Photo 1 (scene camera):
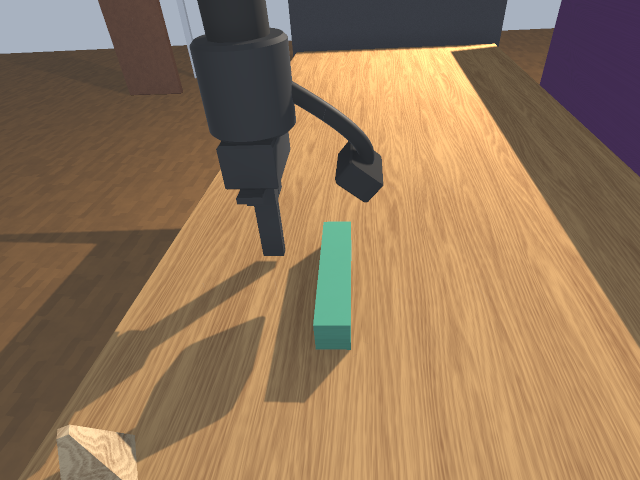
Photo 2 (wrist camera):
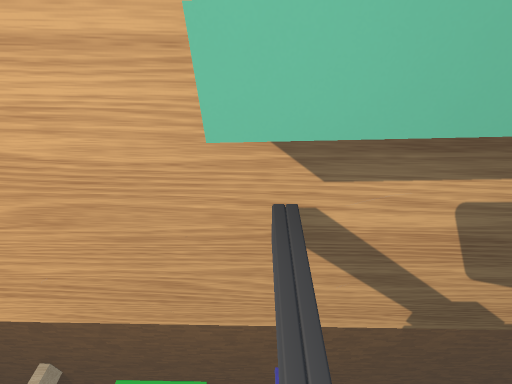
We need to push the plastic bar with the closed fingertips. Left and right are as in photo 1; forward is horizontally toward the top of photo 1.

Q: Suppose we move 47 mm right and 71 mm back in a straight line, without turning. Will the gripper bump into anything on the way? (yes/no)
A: yes
